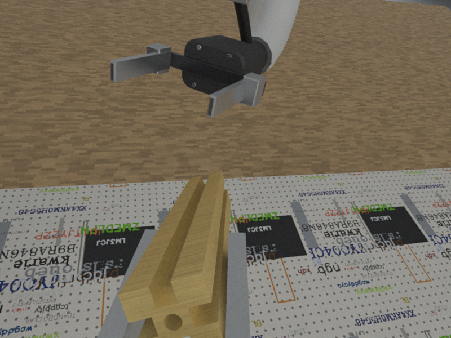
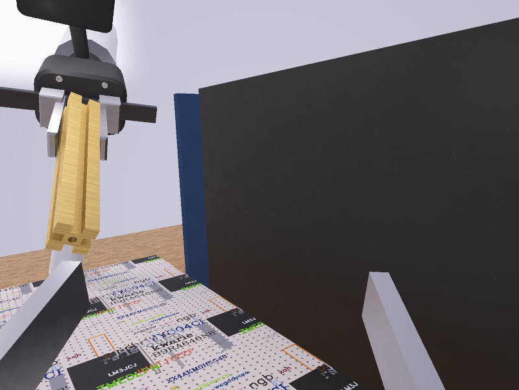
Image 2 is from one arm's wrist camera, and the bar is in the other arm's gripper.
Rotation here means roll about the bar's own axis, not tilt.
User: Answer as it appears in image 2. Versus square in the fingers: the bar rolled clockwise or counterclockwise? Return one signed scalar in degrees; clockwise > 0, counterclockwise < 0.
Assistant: 18
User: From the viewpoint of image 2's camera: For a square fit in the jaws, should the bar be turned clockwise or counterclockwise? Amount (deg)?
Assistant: 18° counterclockwise
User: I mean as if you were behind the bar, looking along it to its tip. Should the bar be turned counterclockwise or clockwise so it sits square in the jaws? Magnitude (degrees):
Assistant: 18° clockwise
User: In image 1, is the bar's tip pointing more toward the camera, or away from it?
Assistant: away
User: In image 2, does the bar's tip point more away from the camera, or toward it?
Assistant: toward
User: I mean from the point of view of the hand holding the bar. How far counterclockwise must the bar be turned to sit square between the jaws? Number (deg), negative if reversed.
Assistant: -18
